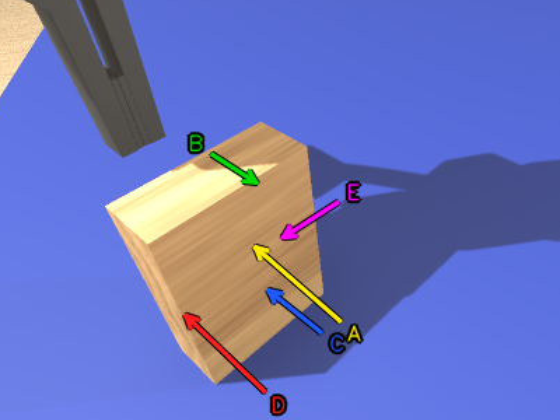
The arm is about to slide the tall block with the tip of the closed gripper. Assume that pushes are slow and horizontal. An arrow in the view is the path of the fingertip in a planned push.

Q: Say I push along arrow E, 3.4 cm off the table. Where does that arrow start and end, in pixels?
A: From (337, 202) to (283, 237)

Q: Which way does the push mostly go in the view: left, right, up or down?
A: left

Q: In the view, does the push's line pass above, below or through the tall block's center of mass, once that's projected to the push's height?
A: Through it

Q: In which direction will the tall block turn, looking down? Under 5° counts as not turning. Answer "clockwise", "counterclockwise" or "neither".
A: neither
